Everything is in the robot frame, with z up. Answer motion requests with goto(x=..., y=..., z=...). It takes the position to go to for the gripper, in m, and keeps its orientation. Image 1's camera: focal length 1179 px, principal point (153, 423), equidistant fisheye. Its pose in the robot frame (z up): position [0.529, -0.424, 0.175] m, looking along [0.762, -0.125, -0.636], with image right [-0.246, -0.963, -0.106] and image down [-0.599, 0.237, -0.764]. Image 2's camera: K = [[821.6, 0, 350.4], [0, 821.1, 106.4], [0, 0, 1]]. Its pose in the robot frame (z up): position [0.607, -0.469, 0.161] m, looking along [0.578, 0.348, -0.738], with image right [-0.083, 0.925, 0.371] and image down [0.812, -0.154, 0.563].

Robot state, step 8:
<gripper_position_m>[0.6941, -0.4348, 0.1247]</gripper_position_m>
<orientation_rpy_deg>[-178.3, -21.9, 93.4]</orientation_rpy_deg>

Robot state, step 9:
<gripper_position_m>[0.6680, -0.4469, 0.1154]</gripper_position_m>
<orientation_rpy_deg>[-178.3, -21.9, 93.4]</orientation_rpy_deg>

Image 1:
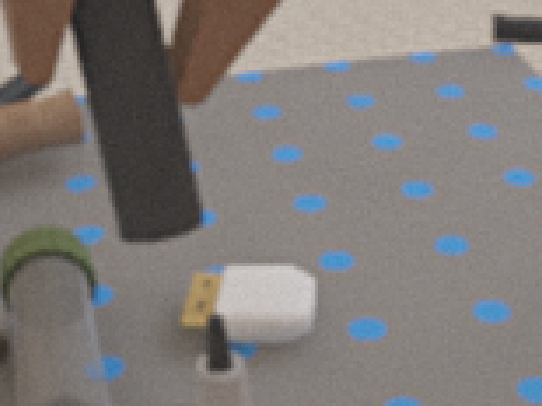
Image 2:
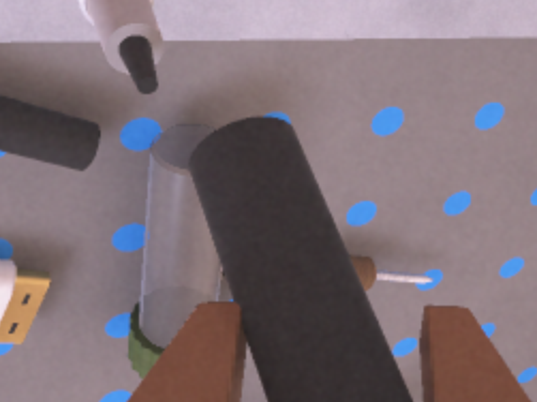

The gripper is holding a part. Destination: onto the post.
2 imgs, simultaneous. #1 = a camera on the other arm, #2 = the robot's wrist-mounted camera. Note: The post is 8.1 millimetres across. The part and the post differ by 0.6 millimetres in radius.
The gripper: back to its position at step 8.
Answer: goto(x=0.6941, y=-0.4348, z=0.1247)

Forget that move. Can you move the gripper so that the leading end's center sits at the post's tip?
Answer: goto(x=0.6703, y=-0.4534, z=0.0980)

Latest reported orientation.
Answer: [-178.3, -21.9, 93.4]
